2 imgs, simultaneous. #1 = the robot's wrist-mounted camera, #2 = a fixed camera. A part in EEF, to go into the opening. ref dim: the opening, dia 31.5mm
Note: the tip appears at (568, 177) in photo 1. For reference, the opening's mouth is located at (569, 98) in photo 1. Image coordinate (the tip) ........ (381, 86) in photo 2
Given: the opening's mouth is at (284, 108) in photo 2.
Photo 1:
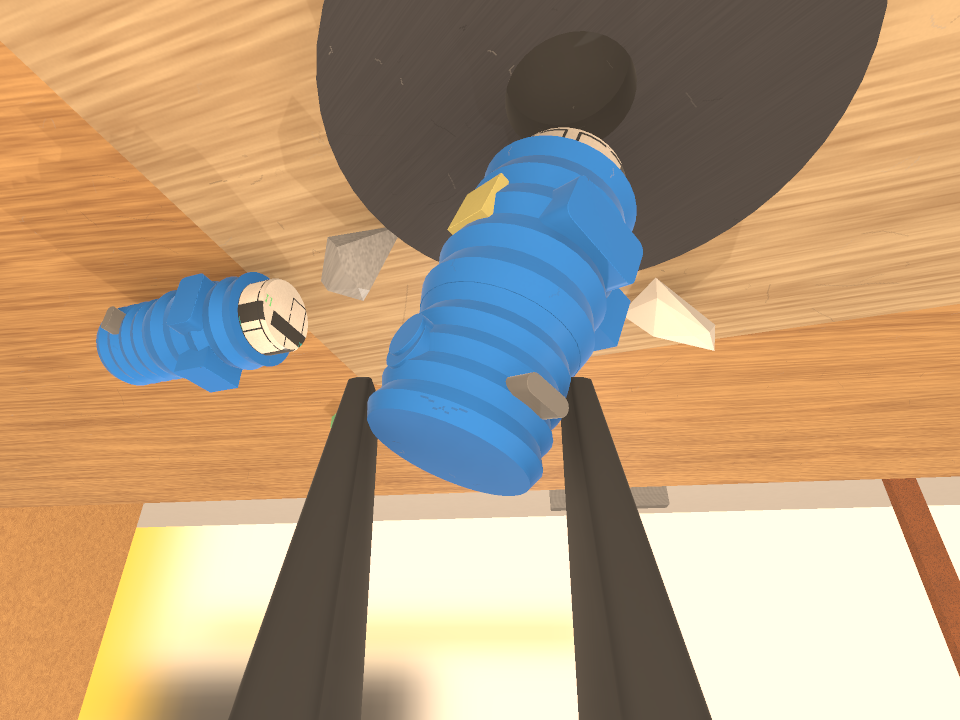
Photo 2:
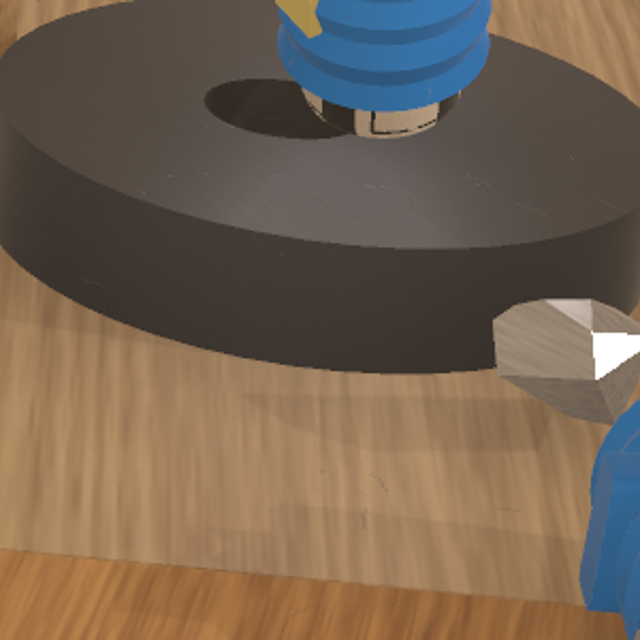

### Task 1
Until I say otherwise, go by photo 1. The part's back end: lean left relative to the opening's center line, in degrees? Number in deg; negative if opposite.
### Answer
+21
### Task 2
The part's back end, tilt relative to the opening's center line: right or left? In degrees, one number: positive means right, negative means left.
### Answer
-21
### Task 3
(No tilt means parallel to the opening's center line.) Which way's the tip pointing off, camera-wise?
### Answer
Away from the camera.
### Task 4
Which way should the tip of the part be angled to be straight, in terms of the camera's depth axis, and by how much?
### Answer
Toward the camera, 7°
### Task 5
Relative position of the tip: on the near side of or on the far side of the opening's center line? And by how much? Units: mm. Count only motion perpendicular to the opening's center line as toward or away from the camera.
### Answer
far side, 18 mm
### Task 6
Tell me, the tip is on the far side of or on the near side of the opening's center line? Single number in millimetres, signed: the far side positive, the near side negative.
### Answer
+18
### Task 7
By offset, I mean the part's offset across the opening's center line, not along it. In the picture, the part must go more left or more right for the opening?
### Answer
More right
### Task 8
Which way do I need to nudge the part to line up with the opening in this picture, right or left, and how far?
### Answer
Right, 3 mm
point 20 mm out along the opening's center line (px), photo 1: (578, 153)
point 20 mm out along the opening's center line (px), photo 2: (297, 9)
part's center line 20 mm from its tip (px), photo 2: (384, 4)
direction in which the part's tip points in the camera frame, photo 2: [0.03, 0.64, 0.77]
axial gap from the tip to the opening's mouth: 8 mm
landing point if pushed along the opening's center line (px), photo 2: (375, 123)
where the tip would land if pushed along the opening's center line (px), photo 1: (566, 158)
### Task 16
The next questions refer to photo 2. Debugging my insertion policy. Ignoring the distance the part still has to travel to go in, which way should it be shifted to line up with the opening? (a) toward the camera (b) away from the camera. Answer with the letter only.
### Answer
b
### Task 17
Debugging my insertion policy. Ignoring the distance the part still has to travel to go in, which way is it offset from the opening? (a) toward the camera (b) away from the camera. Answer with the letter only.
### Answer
a
